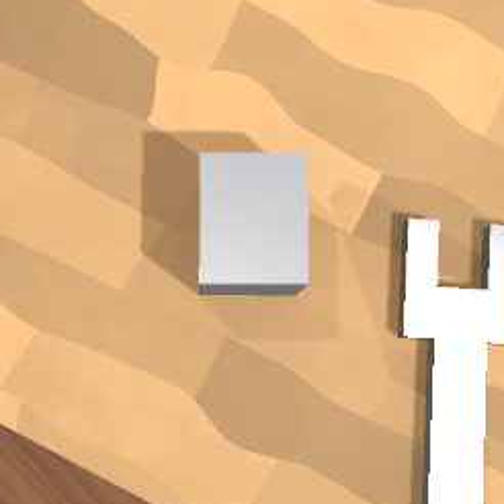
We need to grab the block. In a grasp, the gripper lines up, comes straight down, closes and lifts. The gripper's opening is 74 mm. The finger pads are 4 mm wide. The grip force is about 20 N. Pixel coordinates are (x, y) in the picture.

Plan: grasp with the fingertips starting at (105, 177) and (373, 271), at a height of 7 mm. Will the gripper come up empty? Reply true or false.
false
